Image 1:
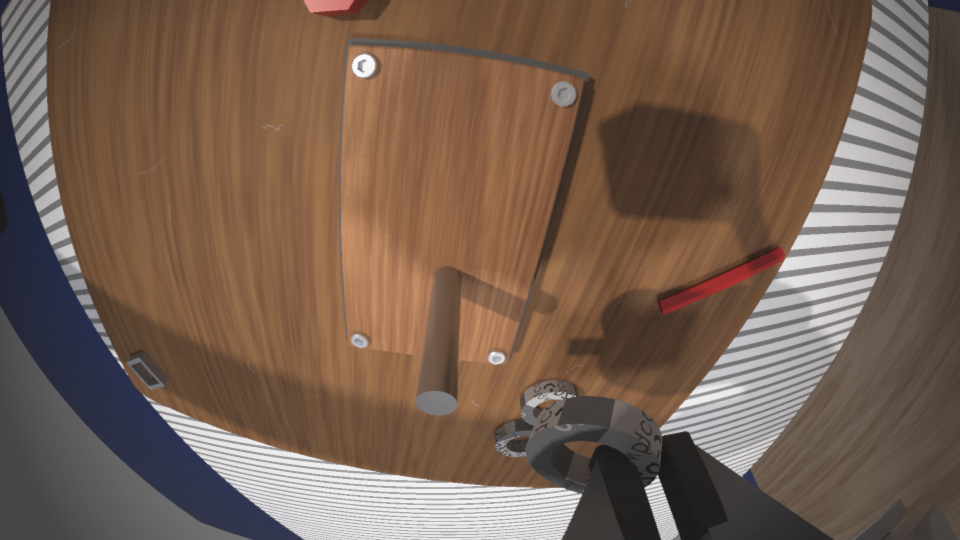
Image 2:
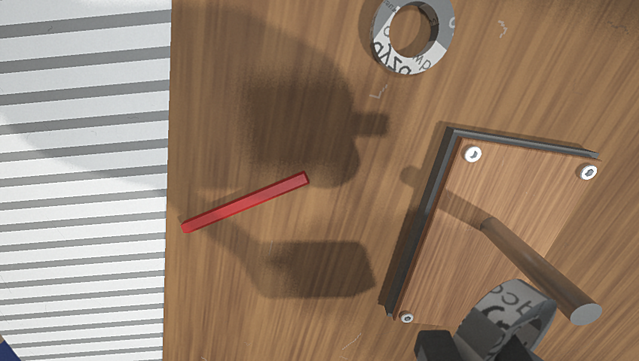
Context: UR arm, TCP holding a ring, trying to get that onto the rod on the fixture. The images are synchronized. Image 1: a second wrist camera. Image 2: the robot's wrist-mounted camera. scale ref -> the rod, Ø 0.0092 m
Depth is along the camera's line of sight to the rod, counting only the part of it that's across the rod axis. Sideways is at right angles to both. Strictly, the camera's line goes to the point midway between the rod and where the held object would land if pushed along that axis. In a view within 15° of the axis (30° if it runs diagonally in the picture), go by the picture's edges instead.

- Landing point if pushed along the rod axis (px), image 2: (473, 301)
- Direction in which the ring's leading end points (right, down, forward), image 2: [-0.43, -0.37, 0.82]

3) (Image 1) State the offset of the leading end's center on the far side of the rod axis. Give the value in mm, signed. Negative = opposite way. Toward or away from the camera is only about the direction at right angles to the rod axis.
11

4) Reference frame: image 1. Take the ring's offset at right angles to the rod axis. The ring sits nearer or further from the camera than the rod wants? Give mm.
Further, 11 mm.

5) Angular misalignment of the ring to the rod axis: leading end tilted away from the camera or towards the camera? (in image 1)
Away
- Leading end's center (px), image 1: (597, 438)
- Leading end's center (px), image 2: (487, 323)
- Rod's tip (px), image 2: (586, 314)
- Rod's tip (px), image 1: (436, 403)
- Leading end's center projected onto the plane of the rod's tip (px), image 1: (590, 412)
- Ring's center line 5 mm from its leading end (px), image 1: (593, 455)

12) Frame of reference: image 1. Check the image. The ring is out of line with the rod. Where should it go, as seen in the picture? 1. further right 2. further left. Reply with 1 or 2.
2

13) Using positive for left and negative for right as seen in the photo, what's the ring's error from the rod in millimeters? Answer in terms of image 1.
-35 mm

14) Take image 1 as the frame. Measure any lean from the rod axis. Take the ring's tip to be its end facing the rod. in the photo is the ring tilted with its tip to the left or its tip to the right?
right

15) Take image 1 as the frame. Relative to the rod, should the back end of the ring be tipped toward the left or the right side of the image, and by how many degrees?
Toward the right side, 24 degrees
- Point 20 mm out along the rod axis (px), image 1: (430, 486)
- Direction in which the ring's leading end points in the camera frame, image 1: [0.40, -0.48, 0.78]

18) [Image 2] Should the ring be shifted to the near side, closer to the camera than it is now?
No
